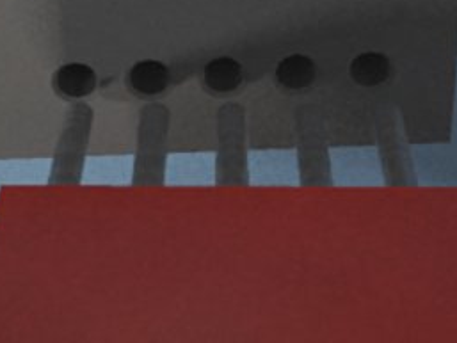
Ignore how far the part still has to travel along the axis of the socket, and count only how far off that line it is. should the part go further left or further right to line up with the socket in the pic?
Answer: further left
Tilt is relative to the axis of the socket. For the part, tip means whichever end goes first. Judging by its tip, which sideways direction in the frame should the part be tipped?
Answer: Left
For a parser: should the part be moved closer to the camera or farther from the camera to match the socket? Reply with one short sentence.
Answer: It should be moved closer to the camera.
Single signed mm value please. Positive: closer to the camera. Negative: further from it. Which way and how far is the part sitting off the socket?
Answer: -0.9
